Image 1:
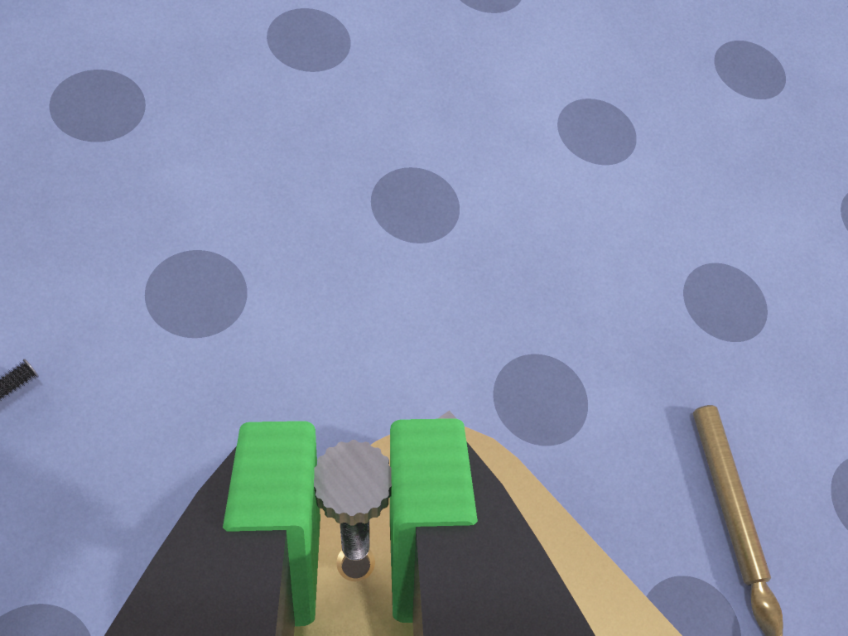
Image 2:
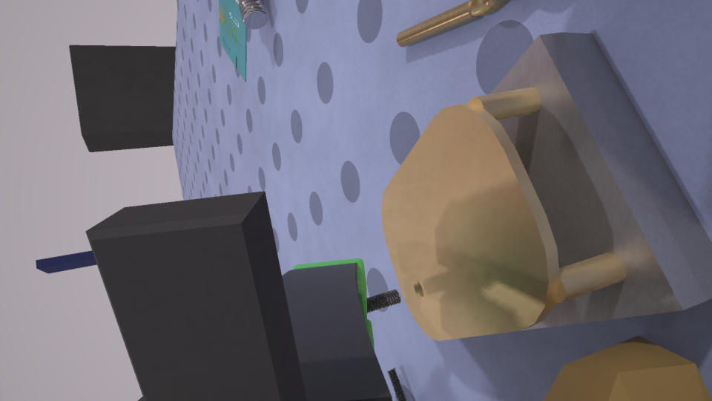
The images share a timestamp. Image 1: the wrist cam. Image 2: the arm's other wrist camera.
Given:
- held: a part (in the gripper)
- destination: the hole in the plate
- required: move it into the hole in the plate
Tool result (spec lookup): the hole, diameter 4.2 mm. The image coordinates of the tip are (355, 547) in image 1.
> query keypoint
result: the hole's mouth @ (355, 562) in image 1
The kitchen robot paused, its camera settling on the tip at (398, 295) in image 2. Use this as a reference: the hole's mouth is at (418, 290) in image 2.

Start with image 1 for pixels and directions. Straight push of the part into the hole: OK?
Yes. It's lined up and straight, so push it straight in.
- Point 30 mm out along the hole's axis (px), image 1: (351, 475)
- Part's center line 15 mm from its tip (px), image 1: (354, 506)
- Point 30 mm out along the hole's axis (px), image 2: (312, 322)
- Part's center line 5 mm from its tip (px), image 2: (381, 301)
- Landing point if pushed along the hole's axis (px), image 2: (418, 289)
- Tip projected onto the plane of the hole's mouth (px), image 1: (356, 562)

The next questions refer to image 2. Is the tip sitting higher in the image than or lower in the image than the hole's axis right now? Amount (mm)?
0 mm
